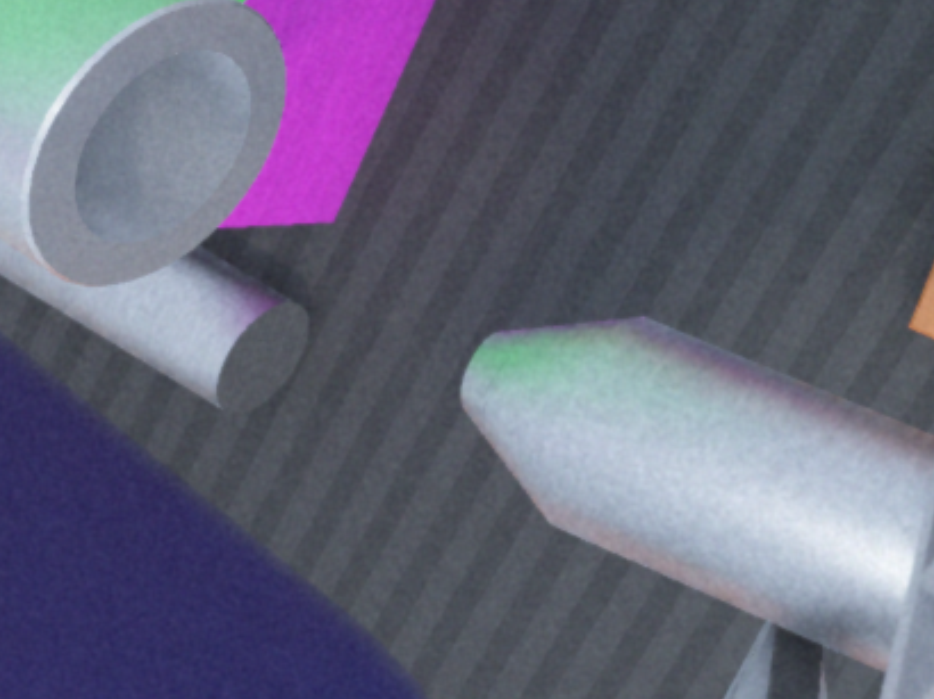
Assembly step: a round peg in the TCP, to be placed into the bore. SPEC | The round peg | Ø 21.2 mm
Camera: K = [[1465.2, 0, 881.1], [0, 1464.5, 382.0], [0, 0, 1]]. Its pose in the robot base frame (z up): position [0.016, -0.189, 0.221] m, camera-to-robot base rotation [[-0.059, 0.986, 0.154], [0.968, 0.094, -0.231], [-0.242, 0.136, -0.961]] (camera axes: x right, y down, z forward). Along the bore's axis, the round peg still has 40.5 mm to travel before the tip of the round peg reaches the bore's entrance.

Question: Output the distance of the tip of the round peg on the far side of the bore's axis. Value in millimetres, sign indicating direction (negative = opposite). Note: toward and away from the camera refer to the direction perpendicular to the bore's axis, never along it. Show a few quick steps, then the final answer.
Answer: Leading end at [486, 372], bore at [167, 148]
Gap along the axis ≈ 40.5 mm
Pushed straight in, it lands at [157, 156]
Its miss has a component of 3.4 px nearer to the camera
Scale that way ≈ 6.33 px/mm
Offset = 3.4 / 6.33 = 0.5 mm
So: -0.5
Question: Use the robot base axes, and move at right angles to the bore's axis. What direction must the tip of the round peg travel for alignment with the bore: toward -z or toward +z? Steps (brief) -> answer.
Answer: Move toward the bottom of the picture ≈ -1.3 mm, along [0.83, -0.42, 0.37]
Move further from the camera ≈ 0.5 mm, along [0.33, -0.17, -0.93]
z: -1.3 × 0.37 + 0.5 × -0.93 = -0.9 mm
So: -z
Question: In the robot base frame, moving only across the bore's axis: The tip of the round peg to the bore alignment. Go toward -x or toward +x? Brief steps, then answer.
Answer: Move toward the bottom of the picture ≈ -1.3 mm, along [0.83, -0.42, 0.37]
Move further from the camera ≈ 0.5 mm, along [0.33, -0.17, -0.93]
x: -1.3 × 0.83 + 0.5 × 0.33 = -0.9 mm
So: -x
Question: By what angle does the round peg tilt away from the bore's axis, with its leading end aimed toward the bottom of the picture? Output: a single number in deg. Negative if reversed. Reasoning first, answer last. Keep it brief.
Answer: Leading end at [486, 372]
30 mm back along its center line: [770, 493]
If it were straight, that would be at [747, 543]
The difference has a component of 53.9 px toward the top of the picture
At about 10.99 px/mm, that's 53.9 / 10.99 = 4.9 mm
Its rear end leans asin(4.9 / 30) = 9° that way, so its leading end points toward the bottom of the picture
So: 9
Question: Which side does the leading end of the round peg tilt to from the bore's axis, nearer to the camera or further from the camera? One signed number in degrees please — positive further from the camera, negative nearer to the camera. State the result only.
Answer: 4
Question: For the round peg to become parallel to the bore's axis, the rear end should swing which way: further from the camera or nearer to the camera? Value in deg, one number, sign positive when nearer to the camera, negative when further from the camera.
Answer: -4
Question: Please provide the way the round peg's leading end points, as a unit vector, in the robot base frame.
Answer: [-0.29, -0.96, 0.00]
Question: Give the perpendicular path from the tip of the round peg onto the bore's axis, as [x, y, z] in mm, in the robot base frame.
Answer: [-0.9, 0.4, -1.0]
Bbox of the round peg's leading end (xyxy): [460, 331, 509, 412]
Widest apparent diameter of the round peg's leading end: 87 px
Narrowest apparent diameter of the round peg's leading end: 36 px
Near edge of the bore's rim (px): [106, 107]
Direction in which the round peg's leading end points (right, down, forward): [-0.91, -0.37, 0.17]
